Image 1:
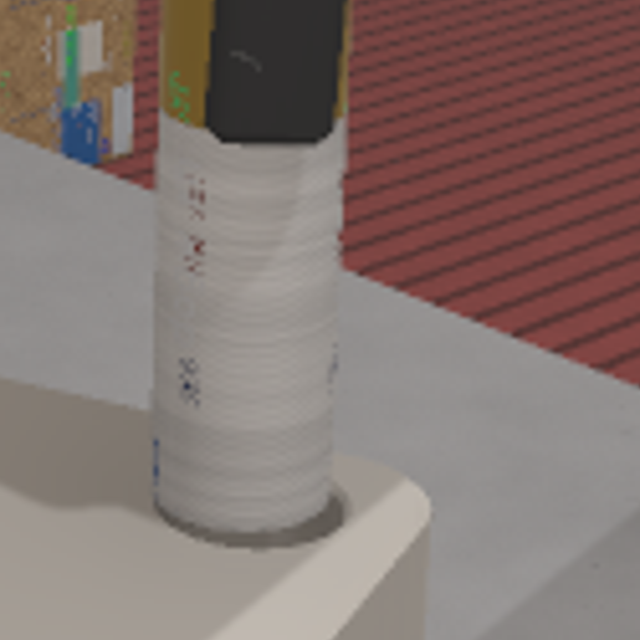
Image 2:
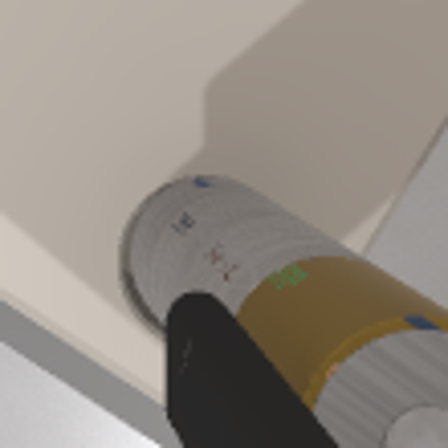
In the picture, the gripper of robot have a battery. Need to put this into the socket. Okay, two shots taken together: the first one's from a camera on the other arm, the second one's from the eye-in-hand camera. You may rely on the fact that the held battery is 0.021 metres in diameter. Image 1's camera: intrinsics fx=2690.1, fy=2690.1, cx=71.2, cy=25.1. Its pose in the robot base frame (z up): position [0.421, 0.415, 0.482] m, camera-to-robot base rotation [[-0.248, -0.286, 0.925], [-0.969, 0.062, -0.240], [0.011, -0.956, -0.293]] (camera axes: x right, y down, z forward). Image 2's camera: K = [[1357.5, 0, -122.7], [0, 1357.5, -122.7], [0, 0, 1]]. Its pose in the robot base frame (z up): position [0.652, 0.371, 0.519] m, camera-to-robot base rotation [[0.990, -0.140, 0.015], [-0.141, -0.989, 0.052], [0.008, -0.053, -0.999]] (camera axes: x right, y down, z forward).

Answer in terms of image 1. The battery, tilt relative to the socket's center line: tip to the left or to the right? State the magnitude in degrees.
0 degrees

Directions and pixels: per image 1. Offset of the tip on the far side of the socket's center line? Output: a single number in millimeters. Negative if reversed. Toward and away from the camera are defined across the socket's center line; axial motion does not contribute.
0.1

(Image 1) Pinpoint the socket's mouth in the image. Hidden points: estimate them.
x=251, y=501

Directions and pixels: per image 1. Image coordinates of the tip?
x=240, y=491

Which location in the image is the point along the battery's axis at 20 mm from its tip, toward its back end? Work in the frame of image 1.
x=245, y=334

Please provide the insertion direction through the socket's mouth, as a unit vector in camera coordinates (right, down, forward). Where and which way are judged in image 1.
[-0.01, 0.96, 0.29]

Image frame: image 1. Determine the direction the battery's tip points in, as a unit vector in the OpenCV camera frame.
[-0.01, 0.96, 0.30]

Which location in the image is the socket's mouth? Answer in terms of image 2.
x=203, y=263

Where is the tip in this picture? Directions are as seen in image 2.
x=208, y=255

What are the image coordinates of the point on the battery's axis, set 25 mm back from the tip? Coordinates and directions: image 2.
x=263, y=304

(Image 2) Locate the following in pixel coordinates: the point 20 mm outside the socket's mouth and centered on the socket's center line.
x=245, y=302

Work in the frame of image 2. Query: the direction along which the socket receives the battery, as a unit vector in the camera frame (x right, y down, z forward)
[-0.01, 0.05, 1.00]

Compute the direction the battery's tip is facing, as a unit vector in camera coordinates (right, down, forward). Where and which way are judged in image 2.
[-0.01, 0.05, 1.00]

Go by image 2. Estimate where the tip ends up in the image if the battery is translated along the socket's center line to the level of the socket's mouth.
x=206, y=253

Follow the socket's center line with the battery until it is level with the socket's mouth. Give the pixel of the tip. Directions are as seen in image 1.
x=239, y=500
